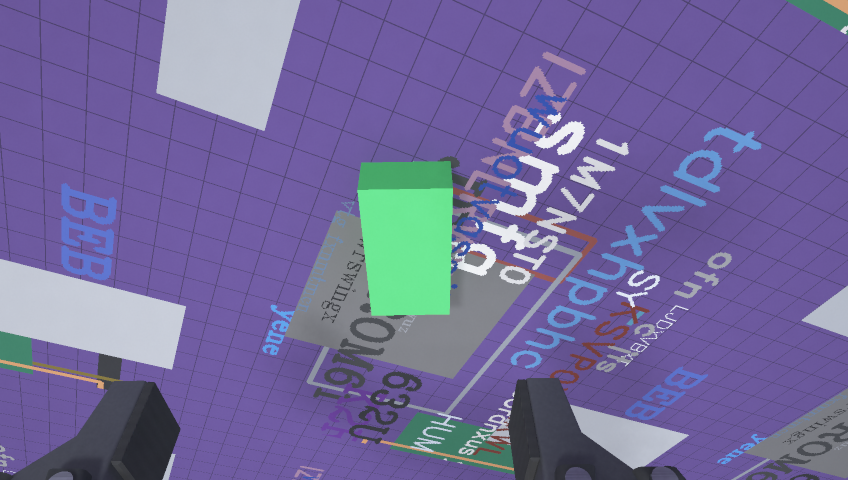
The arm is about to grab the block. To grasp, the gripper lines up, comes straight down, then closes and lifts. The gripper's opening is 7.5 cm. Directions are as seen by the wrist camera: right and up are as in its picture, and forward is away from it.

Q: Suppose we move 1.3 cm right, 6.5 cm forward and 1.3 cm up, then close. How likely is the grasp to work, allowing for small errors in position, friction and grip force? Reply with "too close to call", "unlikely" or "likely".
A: too close to call

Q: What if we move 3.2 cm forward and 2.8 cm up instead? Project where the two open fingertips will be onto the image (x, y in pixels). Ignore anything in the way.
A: (224, 268) and (493, 267)

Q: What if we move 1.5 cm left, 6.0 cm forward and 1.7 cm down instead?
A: (210, 402) and (437, 400)

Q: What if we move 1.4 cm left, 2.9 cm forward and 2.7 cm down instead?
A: (166, 472) and (442, 470)

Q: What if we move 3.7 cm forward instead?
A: (230, 365) and (490, 363)

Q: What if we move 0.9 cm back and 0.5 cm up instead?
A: (147, 396) and (519, 393)

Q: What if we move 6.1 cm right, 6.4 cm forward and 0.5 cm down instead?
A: (440, 363) and (663, 362)
